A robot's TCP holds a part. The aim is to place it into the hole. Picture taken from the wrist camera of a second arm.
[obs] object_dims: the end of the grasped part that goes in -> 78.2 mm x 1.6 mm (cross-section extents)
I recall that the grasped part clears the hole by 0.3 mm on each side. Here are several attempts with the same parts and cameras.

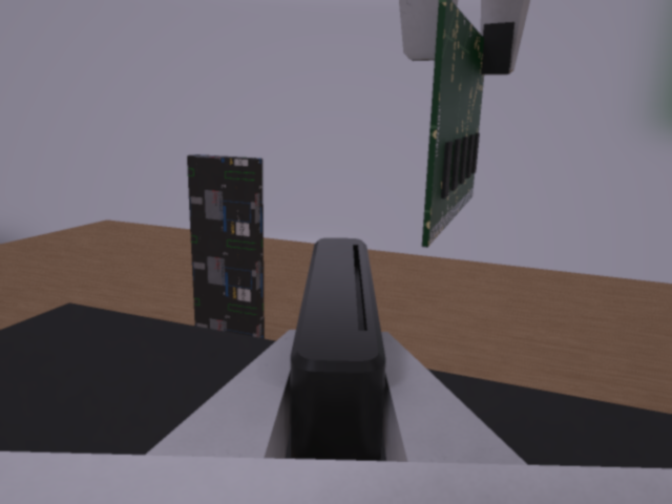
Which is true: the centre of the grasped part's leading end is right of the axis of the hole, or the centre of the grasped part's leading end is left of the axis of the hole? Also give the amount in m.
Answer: 0.0281 m right
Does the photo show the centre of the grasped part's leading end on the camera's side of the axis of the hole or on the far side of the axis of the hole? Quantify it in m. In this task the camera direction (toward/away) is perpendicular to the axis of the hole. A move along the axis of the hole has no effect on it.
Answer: 0.0045 m to the far side
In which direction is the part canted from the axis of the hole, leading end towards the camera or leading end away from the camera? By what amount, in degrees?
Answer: 0°
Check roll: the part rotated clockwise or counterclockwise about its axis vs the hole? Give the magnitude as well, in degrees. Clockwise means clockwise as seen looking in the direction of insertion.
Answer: 21° clockwise
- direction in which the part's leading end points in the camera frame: [-0.02, 0.96, 0.28]

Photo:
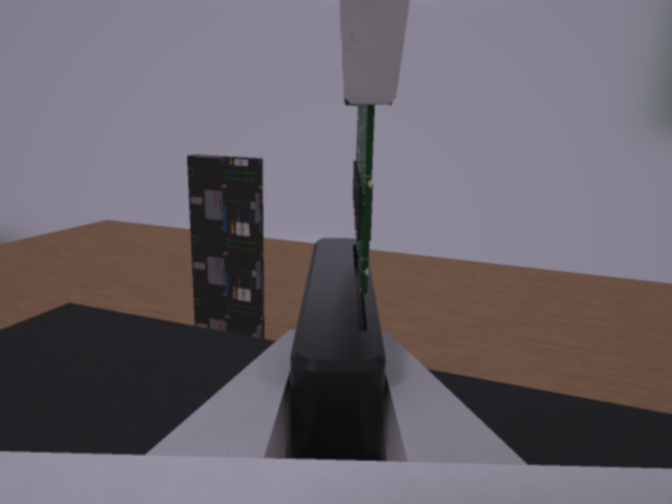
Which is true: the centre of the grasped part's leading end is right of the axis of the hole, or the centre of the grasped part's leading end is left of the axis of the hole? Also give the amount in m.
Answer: 0.0000 m
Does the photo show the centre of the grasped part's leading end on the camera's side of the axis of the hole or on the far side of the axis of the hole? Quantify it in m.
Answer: 0.0000 m
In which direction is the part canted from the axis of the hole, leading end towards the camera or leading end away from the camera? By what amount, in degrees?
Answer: 0°
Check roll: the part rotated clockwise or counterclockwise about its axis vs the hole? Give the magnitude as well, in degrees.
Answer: 0°
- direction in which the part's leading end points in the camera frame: [-0.02, 0.96, 0.28]

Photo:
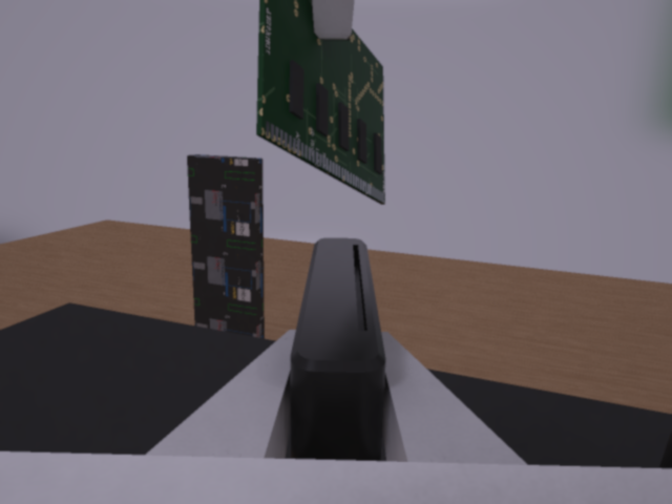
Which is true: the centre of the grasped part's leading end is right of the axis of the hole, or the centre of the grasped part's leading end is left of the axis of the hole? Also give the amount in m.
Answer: 0.0079 m left
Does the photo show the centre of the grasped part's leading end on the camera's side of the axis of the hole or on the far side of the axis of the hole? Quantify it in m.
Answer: 0.0003 m to the far side
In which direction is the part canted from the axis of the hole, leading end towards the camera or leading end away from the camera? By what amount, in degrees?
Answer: 24° towards
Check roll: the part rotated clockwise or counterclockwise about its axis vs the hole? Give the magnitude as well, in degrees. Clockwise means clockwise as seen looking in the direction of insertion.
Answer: 26° clockwise
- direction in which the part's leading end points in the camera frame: [0.00, 0.99, -0.14]

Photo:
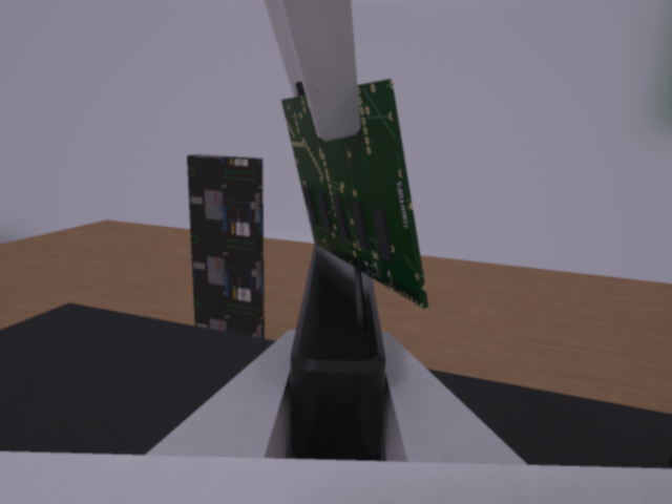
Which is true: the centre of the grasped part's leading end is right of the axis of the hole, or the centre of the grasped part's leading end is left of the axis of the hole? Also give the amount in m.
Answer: 0.0001 m right
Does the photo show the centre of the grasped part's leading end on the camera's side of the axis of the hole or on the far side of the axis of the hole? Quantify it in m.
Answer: 0.0001 m to the far side
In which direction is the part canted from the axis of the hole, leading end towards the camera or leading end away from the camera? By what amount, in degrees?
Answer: 3° away
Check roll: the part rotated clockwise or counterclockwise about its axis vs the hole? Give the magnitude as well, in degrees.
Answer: 23° counterclockwise
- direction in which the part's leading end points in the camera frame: [0.20, 0.93, 0.31]

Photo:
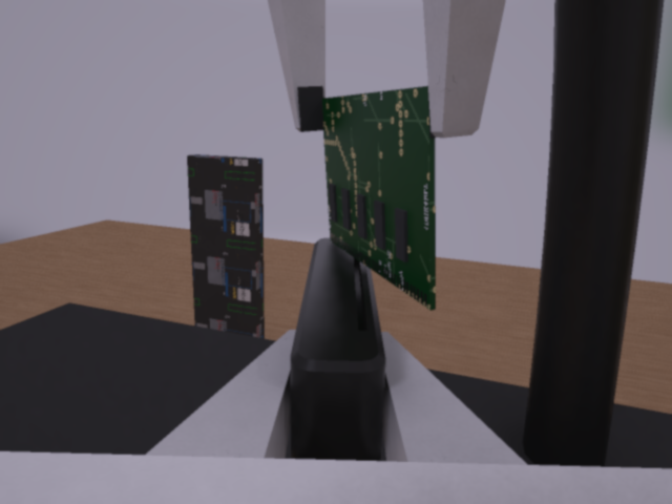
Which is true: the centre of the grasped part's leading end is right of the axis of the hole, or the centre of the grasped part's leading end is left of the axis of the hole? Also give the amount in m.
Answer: 0.0041 m right
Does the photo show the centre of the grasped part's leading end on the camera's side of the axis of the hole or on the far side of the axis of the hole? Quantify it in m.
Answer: 0.0050 m to the far side
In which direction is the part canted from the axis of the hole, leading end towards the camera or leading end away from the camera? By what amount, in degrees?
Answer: 0°
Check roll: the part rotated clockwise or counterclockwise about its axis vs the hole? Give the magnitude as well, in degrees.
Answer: 20° counterclockwise
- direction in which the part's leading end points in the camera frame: [0.06, 0.96, 0.28]

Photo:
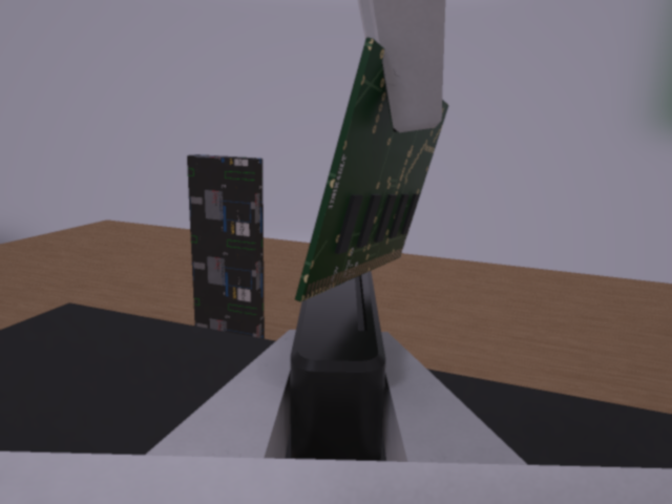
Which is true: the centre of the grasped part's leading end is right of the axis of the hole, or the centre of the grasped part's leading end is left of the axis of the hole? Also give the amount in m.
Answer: 0.0006 m right
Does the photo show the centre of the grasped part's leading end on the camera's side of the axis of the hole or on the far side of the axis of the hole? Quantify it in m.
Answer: 0.0150 m to the camera's side
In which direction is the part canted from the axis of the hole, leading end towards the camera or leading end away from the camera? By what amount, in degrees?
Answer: 3° towards
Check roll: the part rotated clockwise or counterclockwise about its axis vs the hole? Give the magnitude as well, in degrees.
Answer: 23° clockwise
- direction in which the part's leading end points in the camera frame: [-0.27, 0.94, 0.23]

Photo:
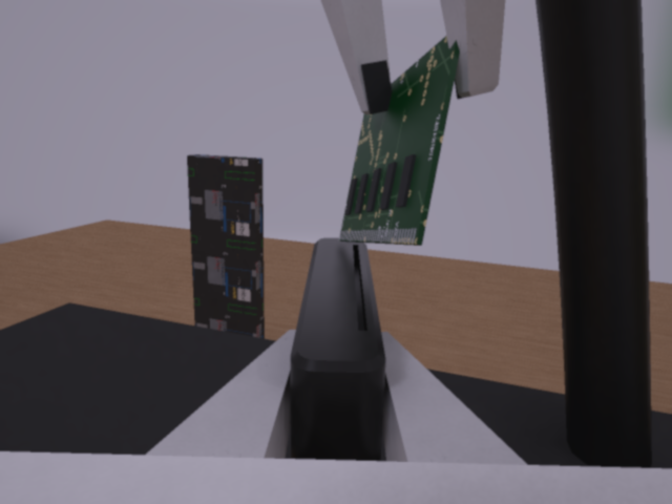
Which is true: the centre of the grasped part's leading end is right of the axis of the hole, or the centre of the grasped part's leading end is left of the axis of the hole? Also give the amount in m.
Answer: 0.0034 m right
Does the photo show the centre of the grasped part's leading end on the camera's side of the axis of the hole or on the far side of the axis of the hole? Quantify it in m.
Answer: 0.0029 m to the far side
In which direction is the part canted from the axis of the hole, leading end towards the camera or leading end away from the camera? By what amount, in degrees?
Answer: 18° towards
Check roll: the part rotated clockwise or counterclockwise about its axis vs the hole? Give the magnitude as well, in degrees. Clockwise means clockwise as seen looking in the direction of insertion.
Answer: 13° counterclockwise
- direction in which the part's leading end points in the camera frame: [-0.19, 0.98, -0.01]

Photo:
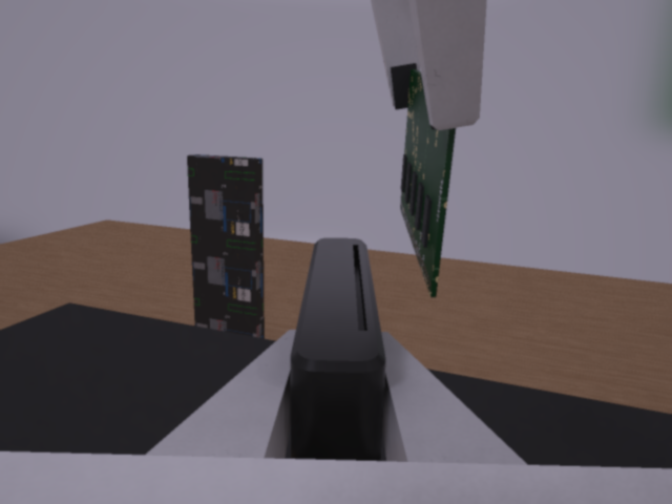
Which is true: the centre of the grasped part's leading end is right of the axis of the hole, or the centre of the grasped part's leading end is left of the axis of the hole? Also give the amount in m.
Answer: 0.0177 m right
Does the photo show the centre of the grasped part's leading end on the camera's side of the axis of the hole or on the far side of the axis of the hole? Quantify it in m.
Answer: 0.0169 m to the far side
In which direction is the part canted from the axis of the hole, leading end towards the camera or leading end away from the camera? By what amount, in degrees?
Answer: 6° away
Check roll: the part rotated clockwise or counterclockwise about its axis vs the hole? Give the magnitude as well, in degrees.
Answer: 0°
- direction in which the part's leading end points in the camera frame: [-0.03, 0.92, 0.39]
